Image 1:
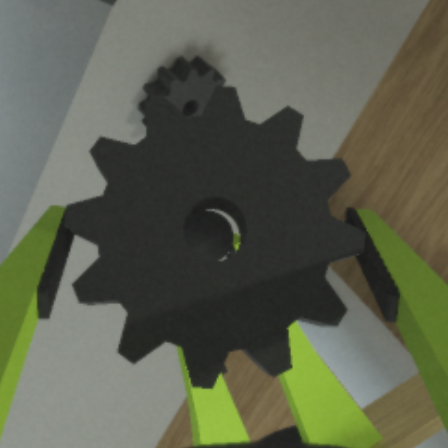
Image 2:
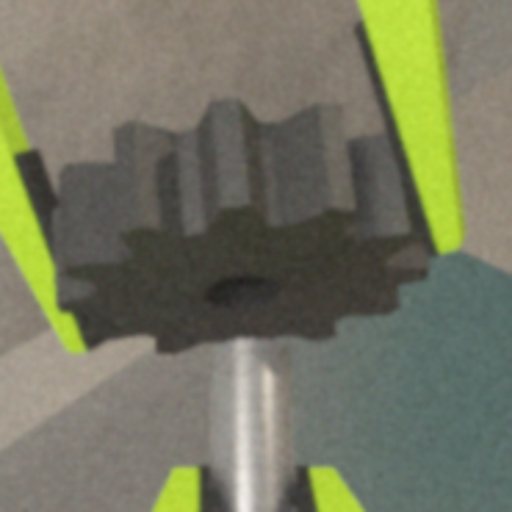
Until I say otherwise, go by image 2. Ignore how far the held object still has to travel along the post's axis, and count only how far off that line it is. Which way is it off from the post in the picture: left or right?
Left
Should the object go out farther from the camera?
Yes
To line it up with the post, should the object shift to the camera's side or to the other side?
the other side
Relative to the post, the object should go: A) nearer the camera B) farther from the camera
B
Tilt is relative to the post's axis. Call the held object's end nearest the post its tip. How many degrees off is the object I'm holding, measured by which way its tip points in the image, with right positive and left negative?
4.1°
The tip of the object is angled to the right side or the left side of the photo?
It is angled to the right side.
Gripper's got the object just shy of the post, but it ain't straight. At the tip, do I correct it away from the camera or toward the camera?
Toward
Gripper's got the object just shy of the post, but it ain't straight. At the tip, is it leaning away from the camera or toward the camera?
Away
